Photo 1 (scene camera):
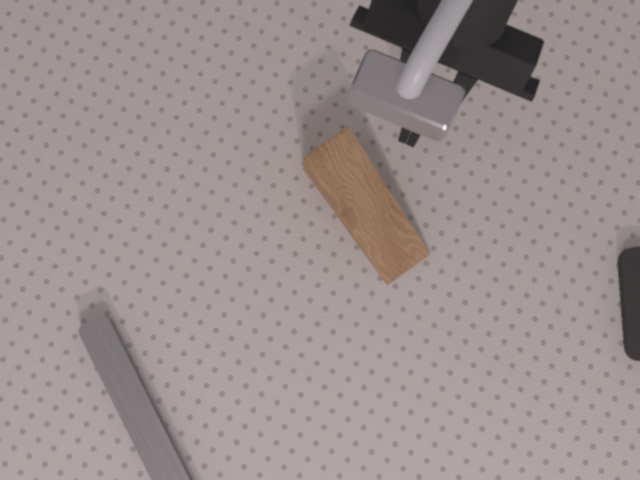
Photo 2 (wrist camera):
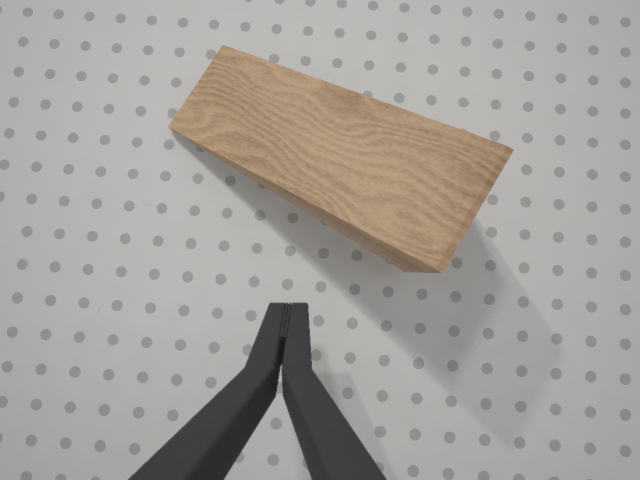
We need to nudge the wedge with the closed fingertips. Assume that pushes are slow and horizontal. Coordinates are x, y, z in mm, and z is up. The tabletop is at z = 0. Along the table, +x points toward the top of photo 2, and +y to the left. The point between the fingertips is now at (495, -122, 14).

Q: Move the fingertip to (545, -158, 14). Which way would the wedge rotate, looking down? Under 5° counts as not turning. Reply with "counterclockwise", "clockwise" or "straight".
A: counterclockwise

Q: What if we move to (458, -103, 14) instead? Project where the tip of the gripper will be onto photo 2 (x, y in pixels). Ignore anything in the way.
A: (224, 443)

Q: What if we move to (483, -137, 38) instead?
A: (343, 381)
